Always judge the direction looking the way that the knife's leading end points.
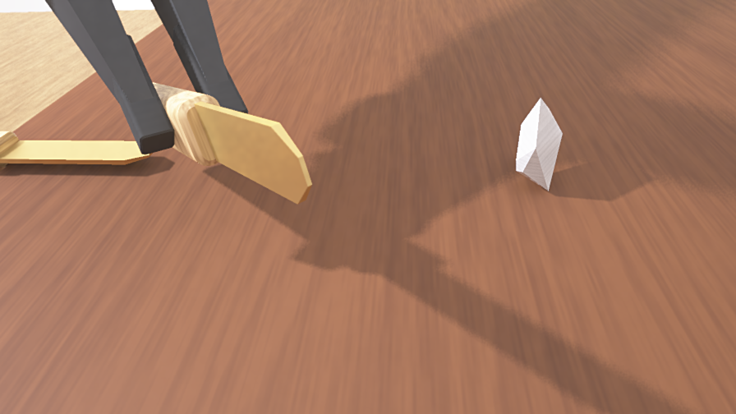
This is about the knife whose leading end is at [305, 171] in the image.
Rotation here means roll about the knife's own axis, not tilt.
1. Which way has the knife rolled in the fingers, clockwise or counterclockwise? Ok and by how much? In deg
7 degrees clockwise
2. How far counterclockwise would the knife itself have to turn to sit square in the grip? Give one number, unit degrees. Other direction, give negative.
7
